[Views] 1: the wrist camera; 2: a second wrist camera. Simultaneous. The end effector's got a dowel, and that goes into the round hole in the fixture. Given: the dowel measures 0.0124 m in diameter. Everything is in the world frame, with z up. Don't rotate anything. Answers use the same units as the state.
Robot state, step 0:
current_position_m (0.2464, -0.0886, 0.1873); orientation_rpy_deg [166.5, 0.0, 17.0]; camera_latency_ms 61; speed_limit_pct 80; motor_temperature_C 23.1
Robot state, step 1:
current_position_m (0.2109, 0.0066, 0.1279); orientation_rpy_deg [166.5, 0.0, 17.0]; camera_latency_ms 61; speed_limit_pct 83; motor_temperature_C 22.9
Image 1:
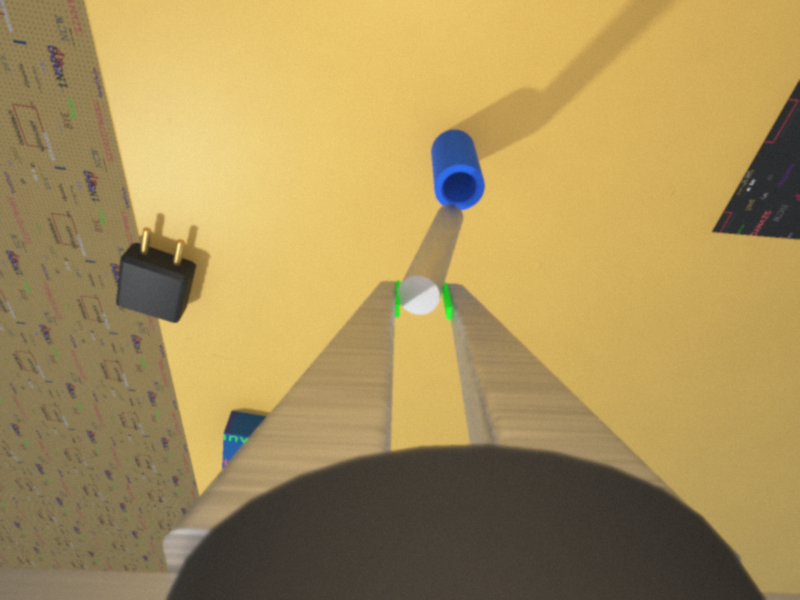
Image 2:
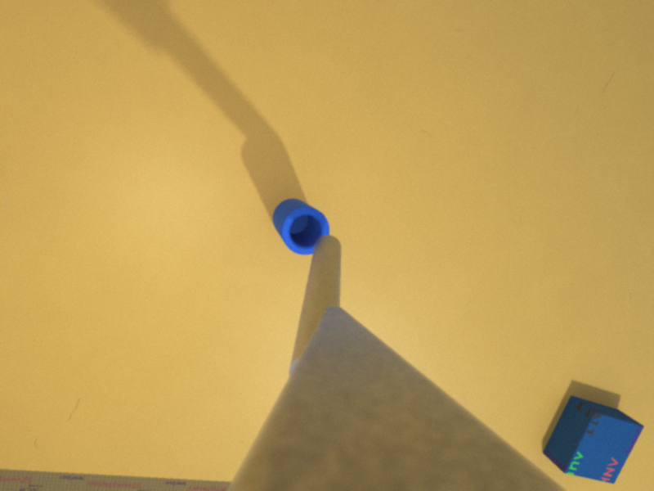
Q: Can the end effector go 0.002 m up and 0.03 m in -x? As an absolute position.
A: (0.1809, 0.0066, 0.1299)
